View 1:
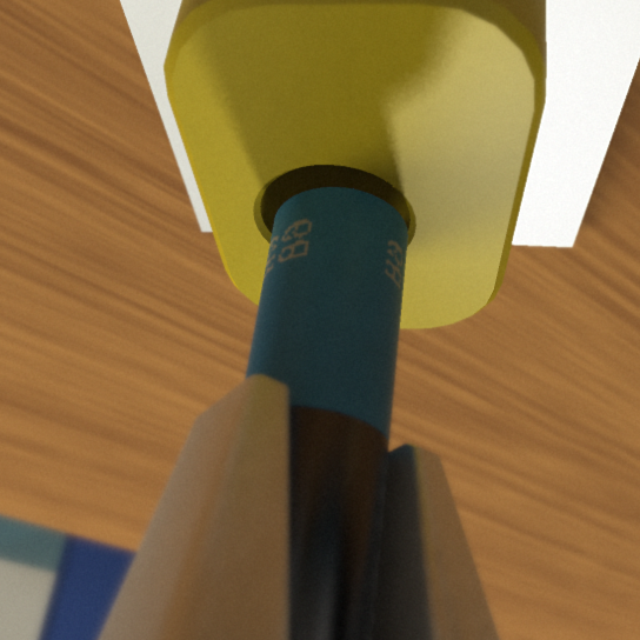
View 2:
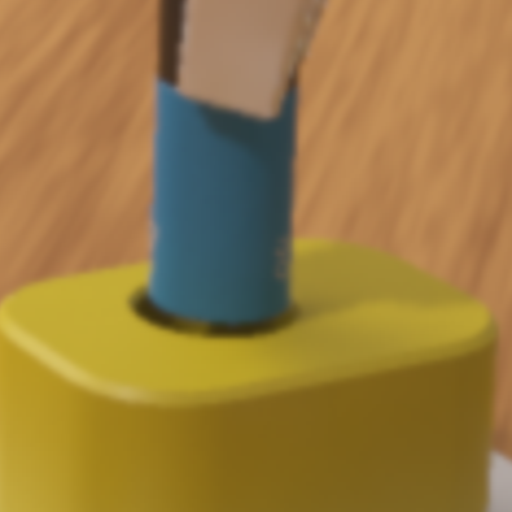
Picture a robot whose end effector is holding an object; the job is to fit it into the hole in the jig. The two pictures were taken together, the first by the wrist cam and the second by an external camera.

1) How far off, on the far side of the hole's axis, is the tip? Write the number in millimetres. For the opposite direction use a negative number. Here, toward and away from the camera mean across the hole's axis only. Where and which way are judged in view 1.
-0.2
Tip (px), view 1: (340, 230)
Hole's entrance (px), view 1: (333, 222)
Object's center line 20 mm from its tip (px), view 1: (317, 398)
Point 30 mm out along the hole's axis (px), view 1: (296, 487)
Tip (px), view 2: (219, 299)
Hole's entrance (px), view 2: (213, 306)
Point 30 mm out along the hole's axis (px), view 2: (223, 29)
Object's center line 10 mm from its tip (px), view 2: (222, 208)
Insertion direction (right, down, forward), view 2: [0.01, 0.97, 0.22]
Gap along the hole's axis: 1.0 mm
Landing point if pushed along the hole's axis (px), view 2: (219, 309)
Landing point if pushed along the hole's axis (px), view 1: (341, 222)

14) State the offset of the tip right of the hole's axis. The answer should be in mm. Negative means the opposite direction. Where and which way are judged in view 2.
0.6

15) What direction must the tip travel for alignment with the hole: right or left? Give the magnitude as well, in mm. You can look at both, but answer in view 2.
0.6 mm left

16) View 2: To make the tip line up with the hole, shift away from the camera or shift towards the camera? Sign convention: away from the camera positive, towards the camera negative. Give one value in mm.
0.7

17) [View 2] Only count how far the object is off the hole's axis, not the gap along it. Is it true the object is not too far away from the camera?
Yes
